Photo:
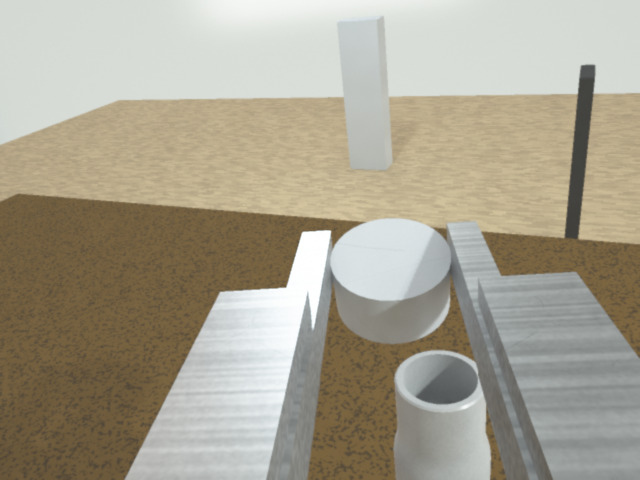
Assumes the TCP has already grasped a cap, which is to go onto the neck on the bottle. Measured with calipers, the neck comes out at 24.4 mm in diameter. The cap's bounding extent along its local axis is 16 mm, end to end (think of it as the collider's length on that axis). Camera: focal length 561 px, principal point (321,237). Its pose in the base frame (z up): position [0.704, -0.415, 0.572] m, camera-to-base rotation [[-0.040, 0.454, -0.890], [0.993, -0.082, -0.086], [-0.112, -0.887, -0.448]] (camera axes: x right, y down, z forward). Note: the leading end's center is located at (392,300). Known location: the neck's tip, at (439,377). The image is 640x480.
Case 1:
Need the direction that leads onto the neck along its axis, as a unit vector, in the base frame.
[0.00, 0.00, -1.00]
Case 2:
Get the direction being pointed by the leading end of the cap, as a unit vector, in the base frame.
[-0.24, 0.01, -0.97]
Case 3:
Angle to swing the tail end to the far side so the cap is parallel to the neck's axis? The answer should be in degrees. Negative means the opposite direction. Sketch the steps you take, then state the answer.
Leading end at (392,300)
10 mm back along its center line: (390,273)
If it were straight, that would be at (390,267)
The difference has a component of 4.7 px to the near side
At about 1.99 px/mm, that's 4.7 / 1.99 = 2.4 mm
Its tail end leans asin(2.4 / 10) = 14° that way, so its leading end points to the far side
Answer: 14
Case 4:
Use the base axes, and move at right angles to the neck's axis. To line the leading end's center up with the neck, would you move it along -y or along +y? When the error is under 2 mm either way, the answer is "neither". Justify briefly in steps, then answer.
Move right ≈ 11.6 mm, along [0.08, 1.00, 0.00]
Move to the far side ≈ -6.8 mm, along [-1.00, 0.08, 0.00]
y: 11.6 × 1.0 + -6.8 × 0.08 = 11.1 mm
Answer: +y
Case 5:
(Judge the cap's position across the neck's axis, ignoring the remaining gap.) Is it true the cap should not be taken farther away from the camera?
Yes
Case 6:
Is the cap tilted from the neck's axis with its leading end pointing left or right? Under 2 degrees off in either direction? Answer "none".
none
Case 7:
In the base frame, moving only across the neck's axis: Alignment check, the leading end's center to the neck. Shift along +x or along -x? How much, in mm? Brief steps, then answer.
Move right ≈ 11.6 mm, along [0.08, 1.00, 0.00]
Move to the far side ≈ -6.8 mm, along [-1.00, 0.08, 0.00]
x: 11.6 × 0.08 + -6.8 × -1.0 = 7.7 mm
Answer: +x, 7.7 mm
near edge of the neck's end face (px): (442,409)
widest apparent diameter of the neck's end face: 88 px
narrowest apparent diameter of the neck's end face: 59 px
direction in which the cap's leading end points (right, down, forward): [0.12, 0.75, 0.65]
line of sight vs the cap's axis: 43 degrees
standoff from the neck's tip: 21.0 mm
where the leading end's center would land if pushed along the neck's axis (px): (396,361)
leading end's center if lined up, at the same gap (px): (438,313)
